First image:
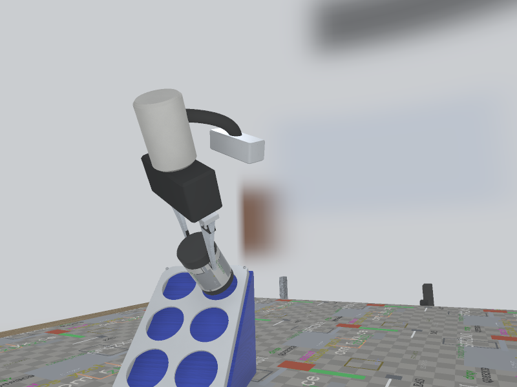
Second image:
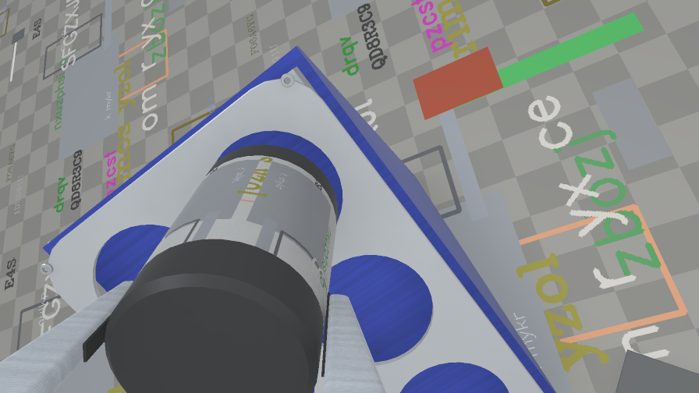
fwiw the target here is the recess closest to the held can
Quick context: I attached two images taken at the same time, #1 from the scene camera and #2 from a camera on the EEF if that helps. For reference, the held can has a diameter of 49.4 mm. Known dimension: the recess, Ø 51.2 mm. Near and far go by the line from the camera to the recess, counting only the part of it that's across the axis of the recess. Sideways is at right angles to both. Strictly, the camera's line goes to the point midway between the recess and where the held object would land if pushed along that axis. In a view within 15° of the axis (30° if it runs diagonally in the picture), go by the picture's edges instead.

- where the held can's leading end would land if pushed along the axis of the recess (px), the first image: [219, 284]
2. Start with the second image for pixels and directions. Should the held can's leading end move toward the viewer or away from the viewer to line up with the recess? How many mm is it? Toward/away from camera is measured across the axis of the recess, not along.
0.4 mm toward
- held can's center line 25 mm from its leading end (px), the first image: [210, 269]
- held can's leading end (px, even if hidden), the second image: [270, 206]
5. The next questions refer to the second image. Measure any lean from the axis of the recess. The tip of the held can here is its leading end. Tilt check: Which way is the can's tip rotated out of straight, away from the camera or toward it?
The tip is rotated 9° toward the camera.
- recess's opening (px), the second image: [275, 197]
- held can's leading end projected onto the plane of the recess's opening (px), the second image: [274, 198]
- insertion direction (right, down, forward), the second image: [0.01, -0.31, 0.95]
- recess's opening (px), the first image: [219, 284]
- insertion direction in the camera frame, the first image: [0.18, 0.79, 0.59]
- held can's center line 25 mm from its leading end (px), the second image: [256, 243]
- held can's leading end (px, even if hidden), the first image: [217, 280]
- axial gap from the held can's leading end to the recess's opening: 10.0 mm
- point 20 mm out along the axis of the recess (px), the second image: [266, 215]
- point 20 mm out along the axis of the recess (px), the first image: [216, 275]
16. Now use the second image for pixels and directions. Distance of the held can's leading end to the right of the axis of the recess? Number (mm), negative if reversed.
-0.3
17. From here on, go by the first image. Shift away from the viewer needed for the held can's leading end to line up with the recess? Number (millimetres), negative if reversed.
-0.3
